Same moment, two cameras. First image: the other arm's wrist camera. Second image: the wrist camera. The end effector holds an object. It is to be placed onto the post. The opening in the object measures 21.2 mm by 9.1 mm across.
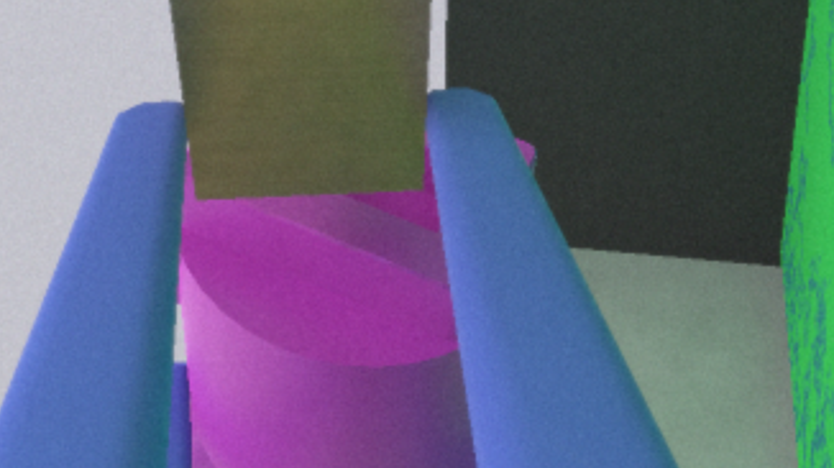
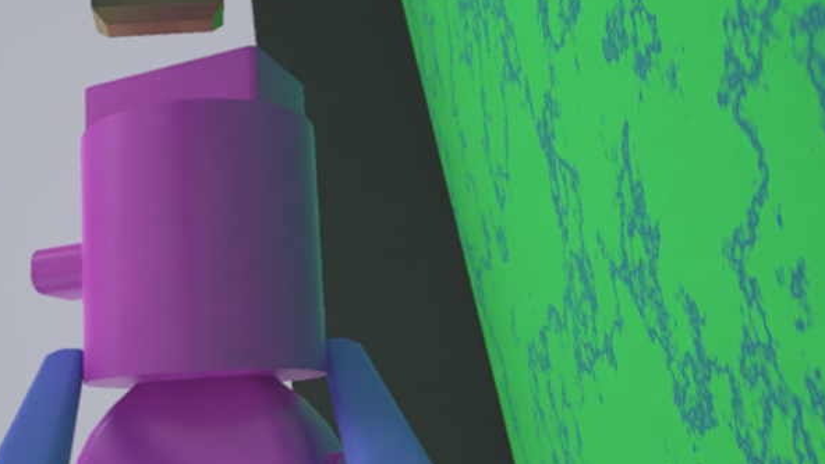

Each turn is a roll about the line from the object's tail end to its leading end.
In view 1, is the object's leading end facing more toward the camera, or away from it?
Toward
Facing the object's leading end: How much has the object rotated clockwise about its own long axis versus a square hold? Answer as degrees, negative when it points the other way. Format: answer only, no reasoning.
29
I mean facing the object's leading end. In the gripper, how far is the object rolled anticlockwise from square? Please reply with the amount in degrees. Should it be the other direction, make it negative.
-29
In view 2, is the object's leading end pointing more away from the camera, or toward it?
Away
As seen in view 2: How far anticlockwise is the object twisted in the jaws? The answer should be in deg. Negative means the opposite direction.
29
